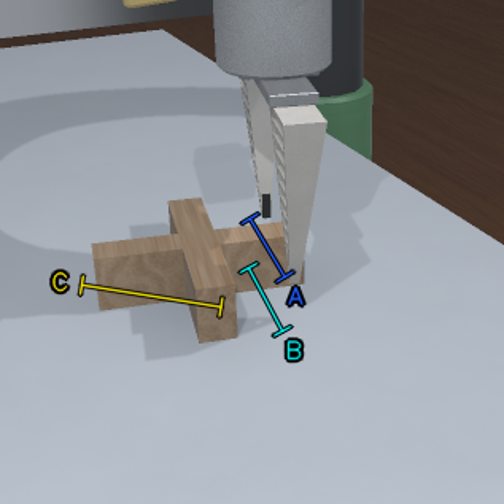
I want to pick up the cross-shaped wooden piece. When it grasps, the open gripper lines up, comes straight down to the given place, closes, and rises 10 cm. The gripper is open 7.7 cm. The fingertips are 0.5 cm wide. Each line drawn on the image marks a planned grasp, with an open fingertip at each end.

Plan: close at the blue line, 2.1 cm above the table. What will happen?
It's held firmly, and lifts cleanly.
